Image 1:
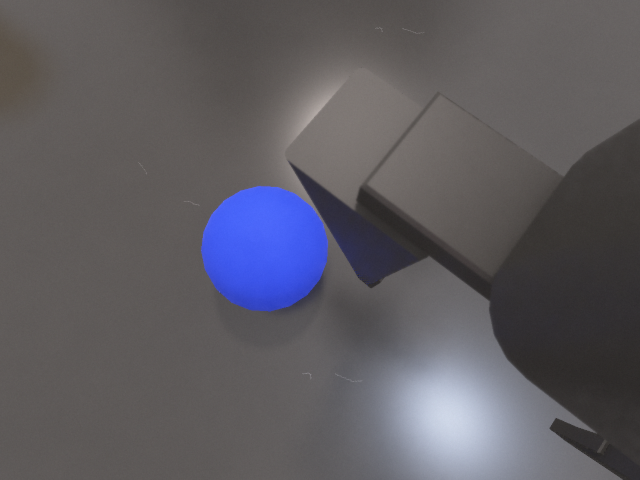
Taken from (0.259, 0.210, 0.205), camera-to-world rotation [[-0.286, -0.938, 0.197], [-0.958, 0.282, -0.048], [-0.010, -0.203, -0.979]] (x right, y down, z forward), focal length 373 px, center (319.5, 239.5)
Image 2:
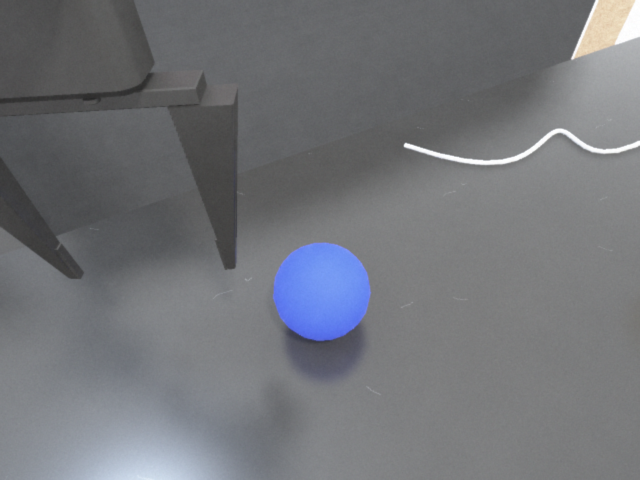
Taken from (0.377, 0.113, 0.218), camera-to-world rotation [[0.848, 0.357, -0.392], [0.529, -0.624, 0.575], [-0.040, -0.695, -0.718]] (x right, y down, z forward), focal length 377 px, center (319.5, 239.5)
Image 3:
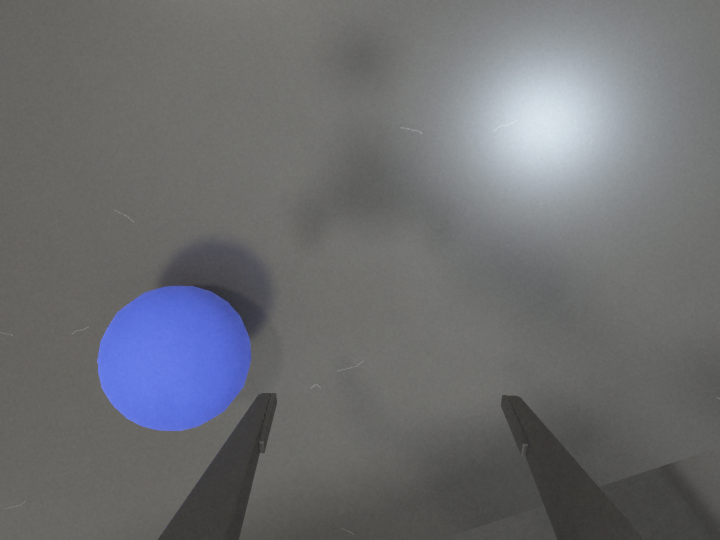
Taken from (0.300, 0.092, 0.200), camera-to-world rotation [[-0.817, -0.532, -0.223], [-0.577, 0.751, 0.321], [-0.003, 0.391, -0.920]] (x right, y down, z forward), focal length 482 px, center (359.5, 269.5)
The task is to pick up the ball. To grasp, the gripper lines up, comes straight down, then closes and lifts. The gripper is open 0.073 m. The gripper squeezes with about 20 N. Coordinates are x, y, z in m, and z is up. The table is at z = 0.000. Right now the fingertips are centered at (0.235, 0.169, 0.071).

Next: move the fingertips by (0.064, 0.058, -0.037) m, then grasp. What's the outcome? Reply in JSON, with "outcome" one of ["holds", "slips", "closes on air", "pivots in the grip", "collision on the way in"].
{"outcome": "holds"}

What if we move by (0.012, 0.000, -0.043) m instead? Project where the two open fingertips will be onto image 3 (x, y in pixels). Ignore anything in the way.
(268, 315) and (449, 317)

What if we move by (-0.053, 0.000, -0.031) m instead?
(400, 410) and (577, 411)

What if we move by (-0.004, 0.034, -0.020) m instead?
(248, 426) and (436, 428)

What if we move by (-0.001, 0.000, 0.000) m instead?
(279, 398) and (503, 400)

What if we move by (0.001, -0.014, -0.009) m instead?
(299, 351) and (518, 353)
